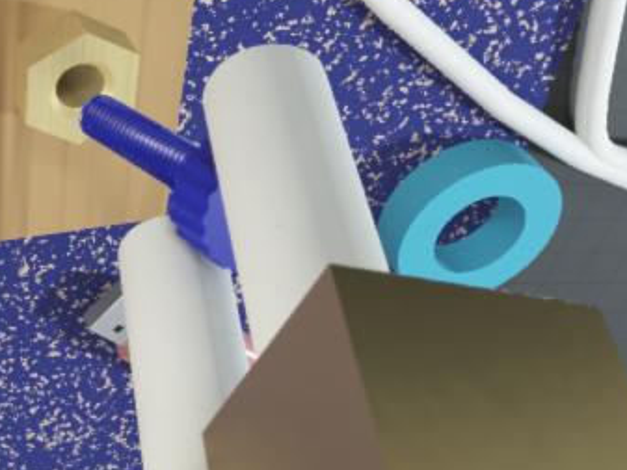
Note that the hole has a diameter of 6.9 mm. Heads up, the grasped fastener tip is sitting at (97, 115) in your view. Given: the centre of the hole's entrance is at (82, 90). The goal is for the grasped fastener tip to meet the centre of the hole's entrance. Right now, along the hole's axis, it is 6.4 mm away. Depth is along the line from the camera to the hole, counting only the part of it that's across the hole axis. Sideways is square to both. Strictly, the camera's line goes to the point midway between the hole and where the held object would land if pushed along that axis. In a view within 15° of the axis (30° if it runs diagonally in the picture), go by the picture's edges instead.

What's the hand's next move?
Tilt the grasped fastener's back end 18° left and 4° to the far side, pivoting on its tip. Then slide it straight in.
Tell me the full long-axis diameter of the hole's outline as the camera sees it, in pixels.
52
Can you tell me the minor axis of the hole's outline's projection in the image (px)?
41
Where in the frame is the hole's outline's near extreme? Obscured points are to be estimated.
(72, 72)
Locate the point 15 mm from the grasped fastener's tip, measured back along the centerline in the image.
(165, 155)
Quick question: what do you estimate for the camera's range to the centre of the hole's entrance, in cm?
15.7 cm
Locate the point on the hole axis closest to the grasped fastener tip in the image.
(97, 116)
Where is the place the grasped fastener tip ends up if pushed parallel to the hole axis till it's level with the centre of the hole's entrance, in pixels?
(83, 89)
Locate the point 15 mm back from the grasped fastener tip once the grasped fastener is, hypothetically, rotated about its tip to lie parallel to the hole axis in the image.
(136, 183)
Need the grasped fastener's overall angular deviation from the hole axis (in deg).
18
